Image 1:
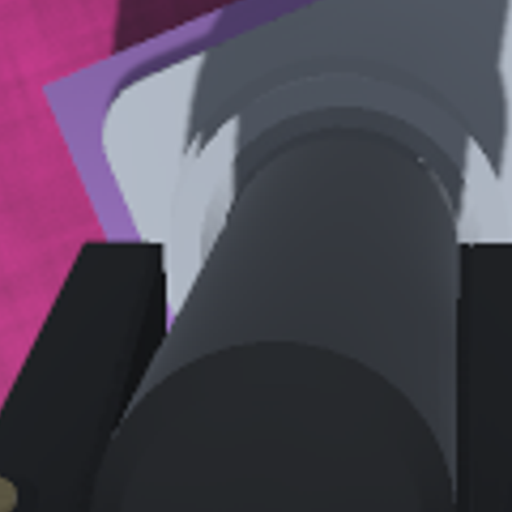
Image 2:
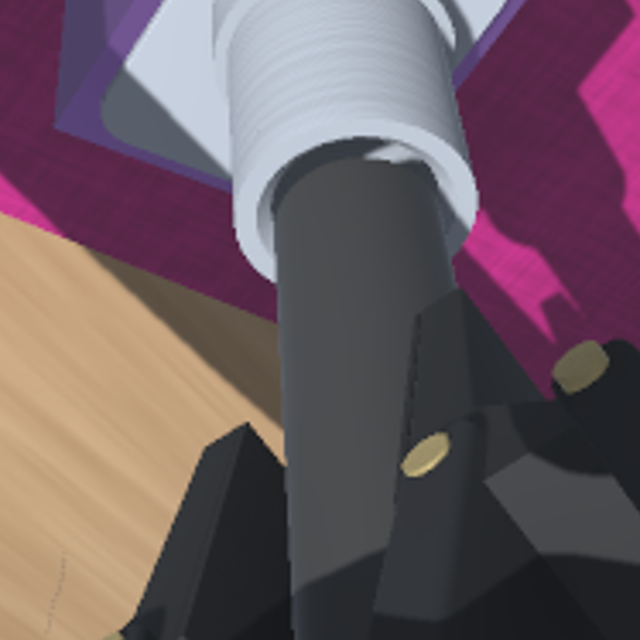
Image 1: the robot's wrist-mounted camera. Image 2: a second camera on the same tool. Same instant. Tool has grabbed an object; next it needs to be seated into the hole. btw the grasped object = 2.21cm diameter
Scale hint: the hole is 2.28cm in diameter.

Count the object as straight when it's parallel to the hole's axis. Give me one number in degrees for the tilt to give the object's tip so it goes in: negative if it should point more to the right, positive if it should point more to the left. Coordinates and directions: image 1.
+4°

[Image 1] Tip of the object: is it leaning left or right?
Right.

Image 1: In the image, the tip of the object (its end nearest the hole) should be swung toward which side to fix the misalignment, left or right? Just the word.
left

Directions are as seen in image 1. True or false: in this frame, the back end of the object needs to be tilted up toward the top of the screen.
True

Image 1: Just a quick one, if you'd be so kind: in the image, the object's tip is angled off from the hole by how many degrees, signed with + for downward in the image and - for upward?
-7°

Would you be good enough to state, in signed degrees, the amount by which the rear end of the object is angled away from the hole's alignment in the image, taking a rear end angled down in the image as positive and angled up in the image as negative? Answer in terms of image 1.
+7°
